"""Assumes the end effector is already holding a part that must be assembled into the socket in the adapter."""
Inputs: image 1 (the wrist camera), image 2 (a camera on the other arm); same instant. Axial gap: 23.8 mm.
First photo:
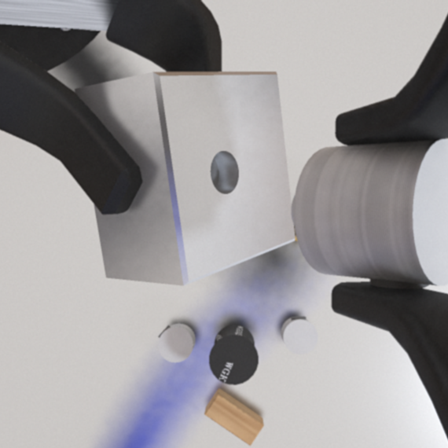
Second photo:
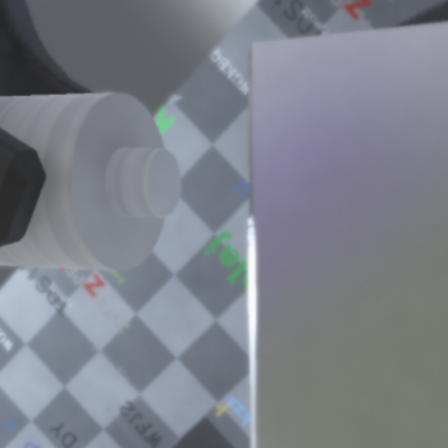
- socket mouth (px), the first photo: (225, 172)
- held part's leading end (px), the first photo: (304, 210)
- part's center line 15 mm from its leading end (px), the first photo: (379, 211)
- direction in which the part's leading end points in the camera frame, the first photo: [-0.77, -0.03, 0.64]
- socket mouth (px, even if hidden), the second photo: (328, 233)
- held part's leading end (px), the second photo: (164, 182)
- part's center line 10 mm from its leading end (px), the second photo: (95, 182)
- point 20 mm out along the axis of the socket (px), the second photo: (163, 237)
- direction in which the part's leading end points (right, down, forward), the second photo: [0.92, 0.04, -0.38]
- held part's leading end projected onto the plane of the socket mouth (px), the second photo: (348, 174)
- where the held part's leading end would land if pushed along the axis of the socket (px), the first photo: (207, 210)
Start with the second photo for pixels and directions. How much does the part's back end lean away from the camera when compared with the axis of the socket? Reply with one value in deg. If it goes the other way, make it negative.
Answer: 0.7
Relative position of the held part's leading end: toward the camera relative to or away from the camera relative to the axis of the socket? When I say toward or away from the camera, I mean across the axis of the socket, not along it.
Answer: away
